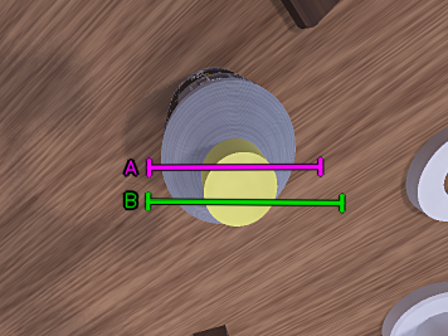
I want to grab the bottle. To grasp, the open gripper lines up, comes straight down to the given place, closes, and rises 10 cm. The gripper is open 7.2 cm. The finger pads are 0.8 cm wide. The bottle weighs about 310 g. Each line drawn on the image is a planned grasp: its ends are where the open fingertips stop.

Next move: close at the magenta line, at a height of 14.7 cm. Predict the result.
It's held firmly, and lifts cleanly.
